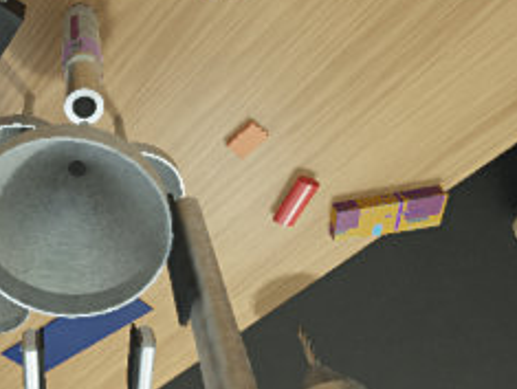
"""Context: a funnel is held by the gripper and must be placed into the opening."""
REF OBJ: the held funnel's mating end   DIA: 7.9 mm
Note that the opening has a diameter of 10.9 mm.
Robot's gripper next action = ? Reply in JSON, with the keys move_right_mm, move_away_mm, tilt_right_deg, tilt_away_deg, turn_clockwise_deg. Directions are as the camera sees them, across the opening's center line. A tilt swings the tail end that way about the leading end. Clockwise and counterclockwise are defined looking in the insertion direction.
{"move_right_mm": 0.4, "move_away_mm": -4.1, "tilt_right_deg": 4, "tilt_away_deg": 10, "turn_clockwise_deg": 0}

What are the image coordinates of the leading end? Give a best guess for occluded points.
[84, 127]

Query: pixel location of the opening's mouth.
[84, 107]

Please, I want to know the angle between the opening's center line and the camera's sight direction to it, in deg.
27°

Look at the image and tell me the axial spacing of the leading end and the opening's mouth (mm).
9.8 mm

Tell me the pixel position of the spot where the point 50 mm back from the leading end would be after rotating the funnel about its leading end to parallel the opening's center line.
[87, 201]

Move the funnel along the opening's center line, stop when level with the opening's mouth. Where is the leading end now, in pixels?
[83, 116]
